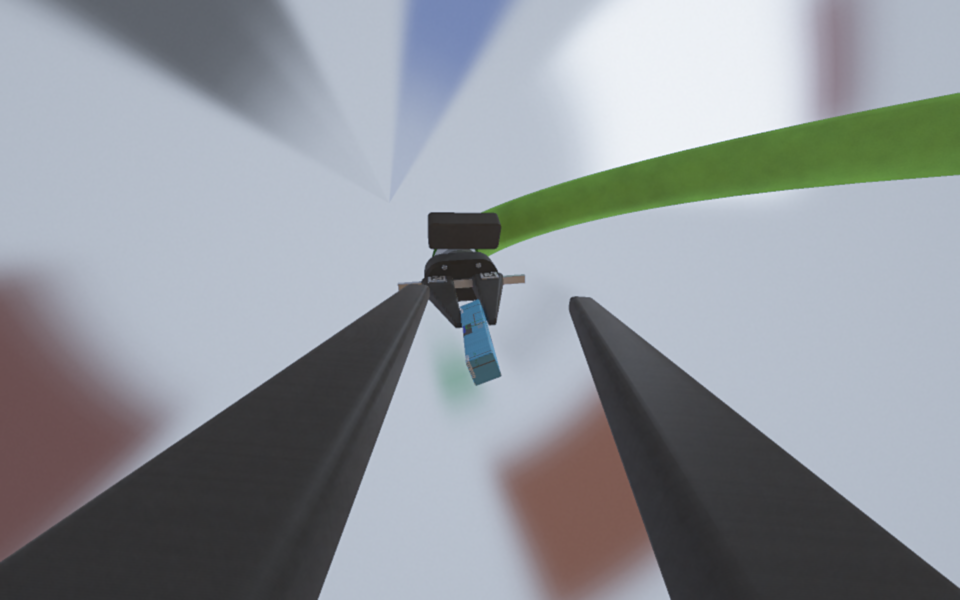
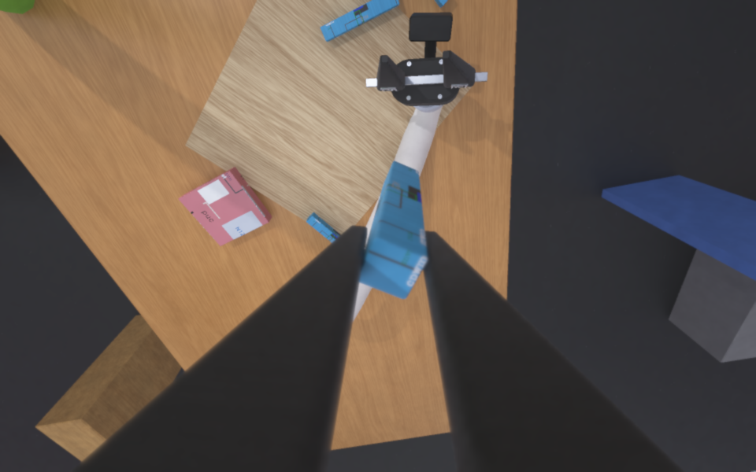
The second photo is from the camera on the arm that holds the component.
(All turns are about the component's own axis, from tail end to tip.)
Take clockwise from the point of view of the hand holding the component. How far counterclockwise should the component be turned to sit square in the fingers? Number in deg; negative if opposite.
18

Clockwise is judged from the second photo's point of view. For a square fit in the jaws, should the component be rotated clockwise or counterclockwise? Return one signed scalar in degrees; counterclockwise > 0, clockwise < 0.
18

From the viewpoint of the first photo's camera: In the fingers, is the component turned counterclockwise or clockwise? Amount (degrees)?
counterclockwise, 18°
